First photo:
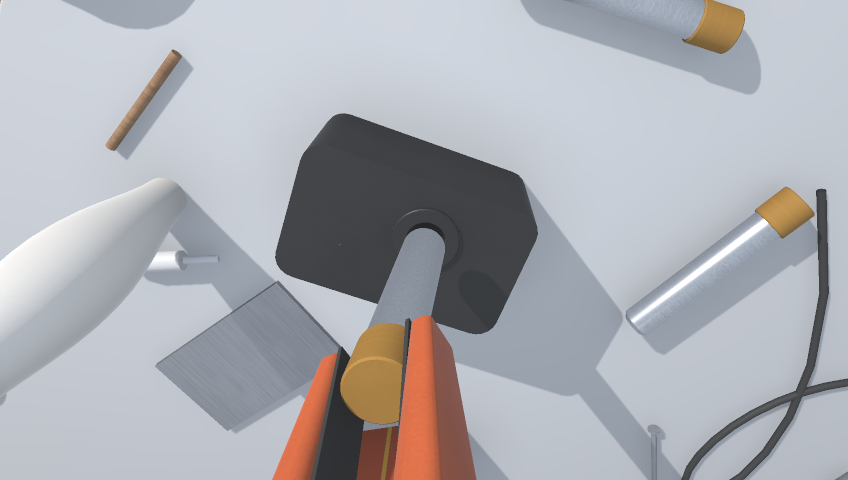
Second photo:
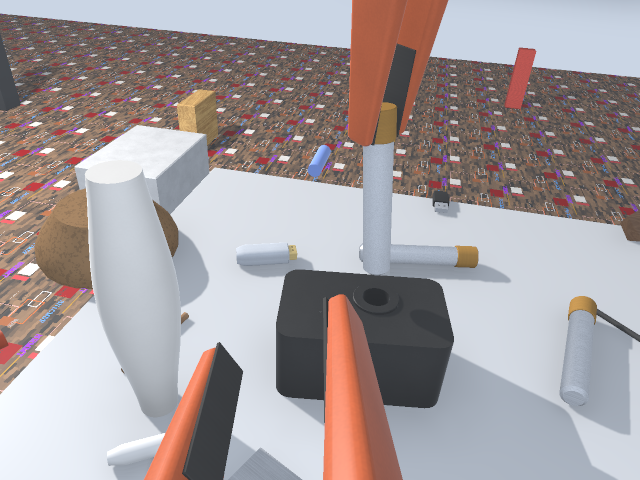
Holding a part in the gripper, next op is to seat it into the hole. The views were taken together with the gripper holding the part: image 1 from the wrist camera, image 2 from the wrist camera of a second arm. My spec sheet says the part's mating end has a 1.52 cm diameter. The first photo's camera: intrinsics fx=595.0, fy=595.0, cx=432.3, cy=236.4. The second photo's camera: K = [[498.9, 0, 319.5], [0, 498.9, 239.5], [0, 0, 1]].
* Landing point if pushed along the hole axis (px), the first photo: [426, 228]
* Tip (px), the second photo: [376, 270]
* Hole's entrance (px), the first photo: [425, 240]
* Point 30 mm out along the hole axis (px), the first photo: [421, 278]
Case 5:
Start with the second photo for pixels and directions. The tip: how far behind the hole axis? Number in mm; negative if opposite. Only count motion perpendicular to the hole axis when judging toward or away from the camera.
5.0
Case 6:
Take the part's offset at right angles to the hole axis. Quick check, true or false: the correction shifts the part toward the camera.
True
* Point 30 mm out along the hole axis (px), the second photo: [382, 254]
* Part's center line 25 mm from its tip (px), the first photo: [416, 272]
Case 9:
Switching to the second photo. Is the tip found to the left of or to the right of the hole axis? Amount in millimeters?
2.0 mm left
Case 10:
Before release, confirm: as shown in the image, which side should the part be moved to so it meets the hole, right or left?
Right
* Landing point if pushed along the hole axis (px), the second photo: [373, 290]
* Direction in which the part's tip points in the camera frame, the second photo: [0.04, 0.88, 0.48]
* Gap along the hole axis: 15.3 mm
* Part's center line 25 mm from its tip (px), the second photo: [377, 231]
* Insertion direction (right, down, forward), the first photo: [0.04, -0.43, 0.90]
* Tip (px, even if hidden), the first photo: [424, 246]
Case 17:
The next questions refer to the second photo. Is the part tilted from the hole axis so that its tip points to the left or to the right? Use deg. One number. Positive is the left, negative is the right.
-5.8
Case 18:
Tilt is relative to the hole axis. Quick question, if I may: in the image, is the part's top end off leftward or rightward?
It is off 5.8° leftward.
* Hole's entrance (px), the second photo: [376, 296]
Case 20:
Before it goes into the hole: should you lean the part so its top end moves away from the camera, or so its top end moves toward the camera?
toward
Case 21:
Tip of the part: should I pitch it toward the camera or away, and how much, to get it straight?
Away, 4.0°
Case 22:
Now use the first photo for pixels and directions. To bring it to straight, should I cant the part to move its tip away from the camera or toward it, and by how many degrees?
Tip toward the camera, 5.8°
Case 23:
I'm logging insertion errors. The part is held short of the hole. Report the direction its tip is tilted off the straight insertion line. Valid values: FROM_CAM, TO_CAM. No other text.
FROM_CAM
